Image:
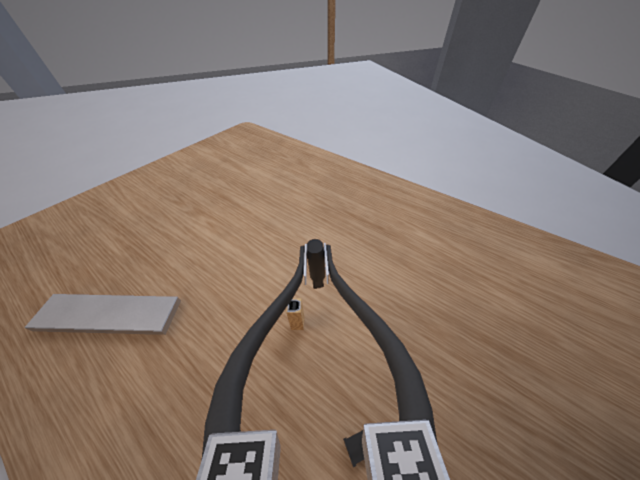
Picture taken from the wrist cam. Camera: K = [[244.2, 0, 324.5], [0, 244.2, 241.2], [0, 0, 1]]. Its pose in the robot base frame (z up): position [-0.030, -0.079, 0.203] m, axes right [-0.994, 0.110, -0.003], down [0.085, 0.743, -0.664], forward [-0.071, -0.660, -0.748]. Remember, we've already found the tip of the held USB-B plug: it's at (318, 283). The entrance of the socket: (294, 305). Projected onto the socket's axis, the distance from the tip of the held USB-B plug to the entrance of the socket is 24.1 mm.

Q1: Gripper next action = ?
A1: Swing the held USB-B plug's back end 4.9° away from the camera, pivoting on its tip. Roll it 2.5° clockwise, as seen from its back end. Shift the held USB-B plug 19.3 mm left and 1.2 mm towards the camera. Then guide it straight in.

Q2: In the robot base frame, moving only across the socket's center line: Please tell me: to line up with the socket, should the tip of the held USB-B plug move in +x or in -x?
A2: +x

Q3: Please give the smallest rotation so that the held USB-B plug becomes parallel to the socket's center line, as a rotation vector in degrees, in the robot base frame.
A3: [5, -2, 0]

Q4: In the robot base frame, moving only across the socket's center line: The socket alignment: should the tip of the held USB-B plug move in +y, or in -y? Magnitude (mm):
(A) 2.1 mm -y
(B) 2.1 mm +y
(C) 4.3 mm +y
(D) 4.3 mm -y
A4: B

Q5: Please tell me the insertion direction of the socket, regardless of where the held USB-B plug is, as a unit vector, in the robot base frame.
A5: [0.00, 0.00, -1.00]
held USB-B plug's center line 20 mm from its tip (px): (317, 269)
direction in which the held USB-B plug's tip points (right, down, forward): [0.02, 0.59, 0.80]
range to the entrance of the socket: 19.3 cm
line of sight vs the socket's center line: 27.8°
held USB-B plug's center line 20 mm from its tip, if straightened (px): (317, 266)
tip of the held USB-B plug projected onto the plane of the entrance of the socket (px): (319, 300)
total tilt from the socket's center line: 5.3°
